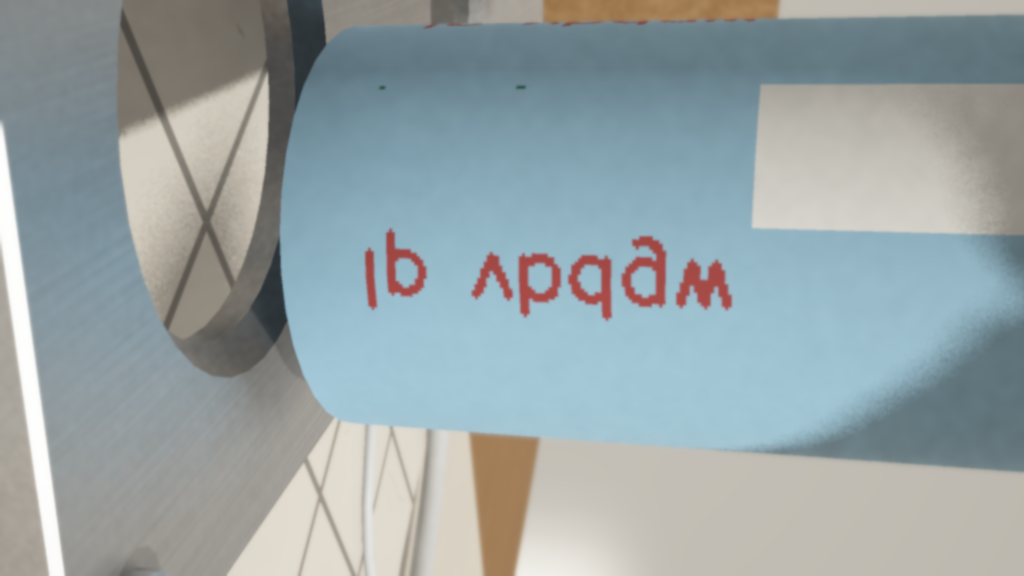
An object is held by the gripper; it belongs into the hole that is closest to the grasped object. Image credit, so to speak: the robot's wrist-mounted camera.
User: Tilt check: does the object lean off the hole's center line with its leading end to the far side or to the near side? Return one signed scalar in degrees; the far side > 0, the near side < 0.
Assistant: 7
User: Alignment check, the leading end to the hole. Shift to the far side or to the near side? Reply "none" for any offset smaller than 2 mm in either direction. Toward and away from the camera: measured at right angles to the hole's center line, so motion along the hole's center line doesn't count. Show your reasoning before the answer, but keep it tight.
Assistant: Leading end at (367, 226), hole at (246, 104)
Gap along the axis ≈ 4.0 mm
Pushed straight in, it lands at (316, 224)
Its miss has a component of 71.7 px to the far side
Scale that way ≈ 4.83 px/mm
Offset = 71.7 / 4.83 = 14.8 mm
=> Near side
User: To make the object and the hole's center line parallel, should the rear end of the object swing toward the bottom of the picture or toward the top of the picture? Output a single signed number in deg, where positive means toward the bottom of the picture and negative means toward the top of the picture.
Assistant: 1
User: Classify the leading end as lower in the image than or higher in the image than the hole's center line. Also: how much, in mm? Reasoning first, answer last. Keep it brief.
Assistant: Leading end at (367, 226), hole at (246, 104)
Gap along the axis ≈ 4.0 mm
Pushed straight in, it lands at (316, 224)
Its miss has a component of 115.6 px toward the bottom of the picture
Scale that way ≈ 14.45 px/mm
Offset = 115.6 / 14.45 = 8.0 mm
=> 8.0 mm lower
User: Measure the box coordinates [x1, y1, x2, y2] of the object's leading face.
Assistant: [280, 26, 431, 422]
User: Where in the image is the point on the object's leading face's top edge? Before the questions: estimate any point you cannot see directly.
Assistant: (369, 27)
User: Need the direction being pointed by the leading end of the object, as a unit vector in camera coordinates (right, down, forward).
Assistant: [-0.97, -0.04, 0.25]
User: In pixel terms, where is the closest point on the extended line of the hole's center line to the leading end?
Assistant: (308, 106)
